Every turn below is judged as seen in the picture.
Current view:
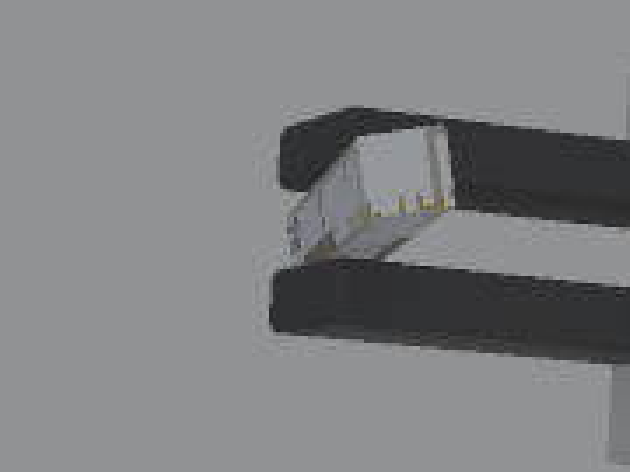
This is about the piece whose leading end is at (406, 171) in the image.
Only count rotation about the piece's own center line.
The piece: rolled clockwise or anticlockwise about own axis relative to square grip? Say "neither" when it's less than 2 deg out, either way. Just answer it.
Anticlockwise
